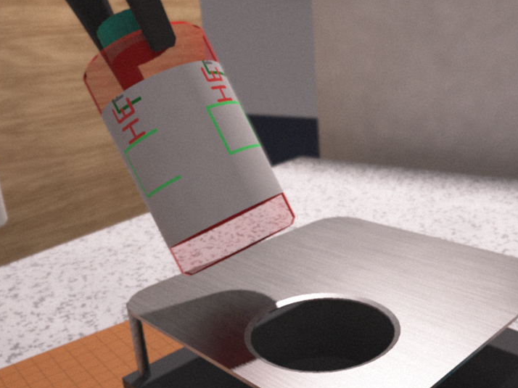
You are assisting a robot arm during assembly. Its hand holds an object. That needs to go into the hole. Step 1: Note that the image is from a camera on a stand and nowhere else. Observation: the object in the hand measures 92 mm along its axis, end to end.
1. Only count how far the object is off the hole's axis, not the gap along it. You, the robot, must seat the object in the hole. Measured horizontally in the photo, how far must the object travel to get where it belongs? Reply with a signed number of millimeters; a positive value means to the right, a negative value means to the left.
+26.2 mm
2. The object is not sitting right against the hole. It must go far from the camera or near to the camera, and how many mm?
Near to the camera, by 24.9 mm.
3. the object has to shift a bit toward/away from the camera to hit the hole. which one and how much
toward, 24.9 mm
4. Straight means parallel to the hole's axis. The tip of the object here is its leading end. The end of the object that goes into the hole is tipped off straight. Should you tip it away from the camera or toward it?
away
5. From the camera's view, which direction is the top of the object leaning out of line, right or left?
Left
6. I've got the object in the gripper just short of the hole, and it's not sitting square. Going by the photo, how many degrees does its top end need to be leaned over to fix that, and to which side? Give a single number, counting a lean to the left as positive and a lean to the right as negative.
-22°
